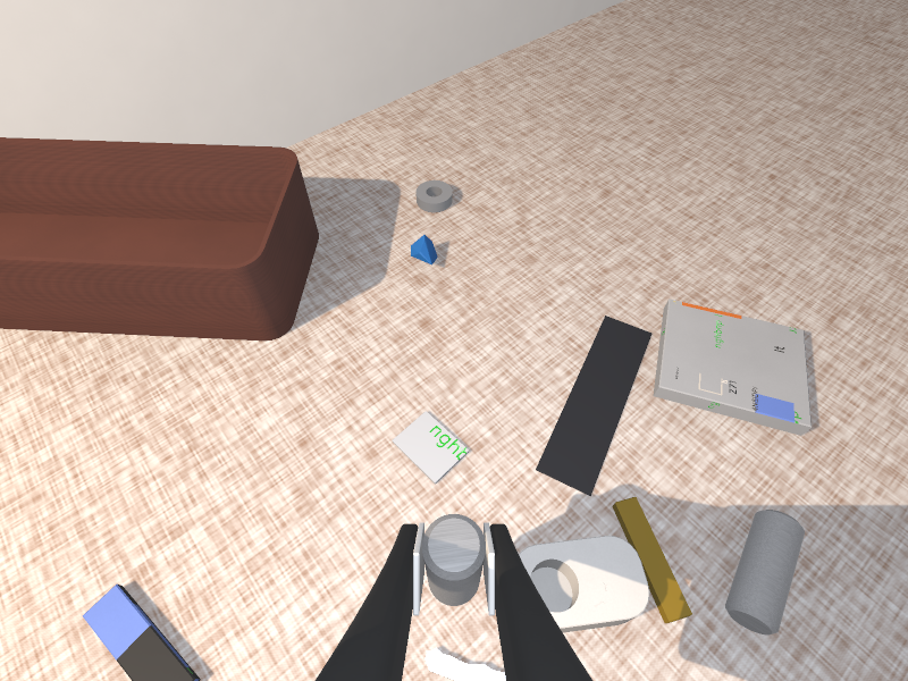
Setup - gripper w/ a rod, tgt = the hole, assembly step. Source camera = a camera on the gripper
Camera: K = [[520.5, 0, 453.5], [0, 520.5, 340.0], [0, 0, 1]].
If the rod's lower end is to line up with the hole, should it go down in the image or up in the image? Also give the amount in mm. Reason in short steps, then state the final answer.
Tip at (453, 578), hole at (554, 585)
Gap along the axis ≈ 16.8 mm
Pushed straight in, it lands at (453, 587)
Its miss has a component of 2.0 px down in the image
Scale that way ≈ 2.67 px/mm
Offset = 2.0 / 2.67 = 0.7 mm
So: 0.7 mm up
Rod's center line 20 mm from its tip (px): (453, 566)
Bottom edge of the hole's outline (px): (557, 612)
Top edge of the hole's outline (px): (551, 559)
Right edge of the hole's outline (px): (578, 585)
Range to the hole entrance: 23.8 cm
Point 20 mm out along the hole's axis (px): (562, 574)
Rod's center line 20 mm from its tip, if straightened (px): (453, 566)
